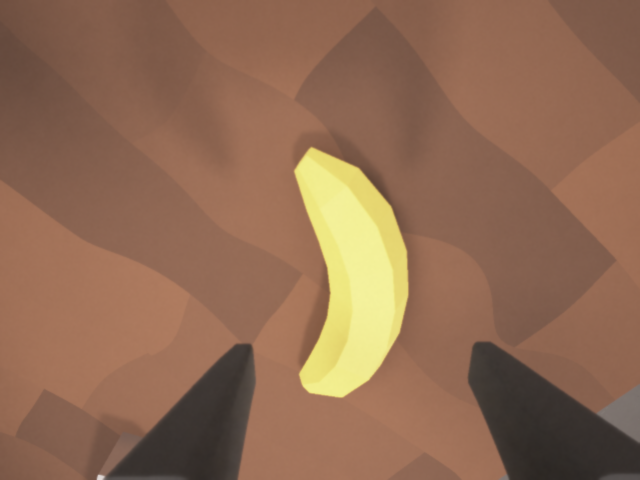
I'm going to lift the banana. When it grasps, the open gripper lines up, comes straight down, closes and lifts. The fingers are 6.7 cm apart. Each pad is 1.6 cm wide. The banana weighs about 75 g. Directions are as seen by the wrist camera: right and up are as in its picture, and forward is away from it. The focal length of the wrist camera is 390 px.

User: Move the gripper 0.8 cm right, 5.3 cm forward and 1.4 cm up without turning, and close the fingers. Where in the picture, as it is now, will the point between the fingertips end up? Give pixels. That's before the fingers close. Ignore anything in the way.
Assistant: (367, 294)

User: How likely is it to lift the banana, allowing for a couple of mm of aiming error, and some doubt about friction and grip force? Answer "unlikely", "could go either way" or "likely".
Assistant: could go either way
